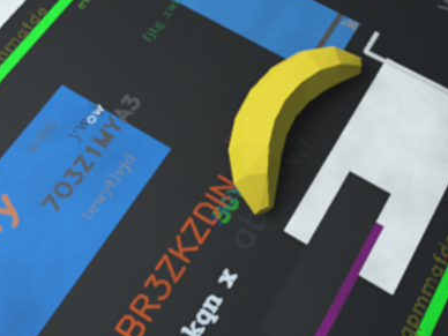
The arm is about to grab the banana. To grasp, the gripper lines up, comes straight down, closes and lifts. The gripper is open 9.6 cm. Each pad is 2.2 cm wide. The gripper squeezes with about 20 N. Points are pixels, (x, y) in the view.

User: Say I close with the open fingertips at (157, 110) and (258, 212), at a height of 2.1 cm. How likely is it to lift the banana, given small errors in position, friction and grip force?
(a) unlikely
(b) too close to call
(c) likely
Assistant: a
